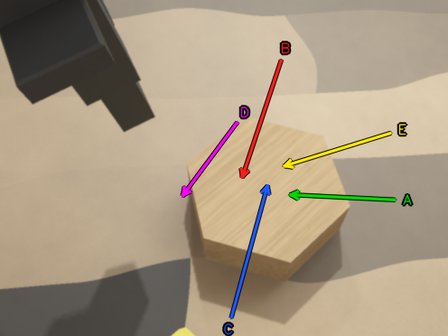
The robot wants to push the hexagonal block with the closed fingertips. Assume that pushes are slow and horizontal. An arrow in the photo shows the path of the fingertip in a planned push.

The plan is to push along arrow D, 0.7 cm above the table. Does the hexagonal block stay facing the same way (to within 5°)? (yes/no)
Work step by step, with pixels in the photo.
The push goes from (236, 122) to (182, 195).
In the photo, it goes mostly down.
The center of mass is at (265, 196). Projected to the push's height, it's at (264, 201).
The push's line passes left of the center of mass.
Pushing down, left of the center of mass, turns it counterclockwise.
Answer: no
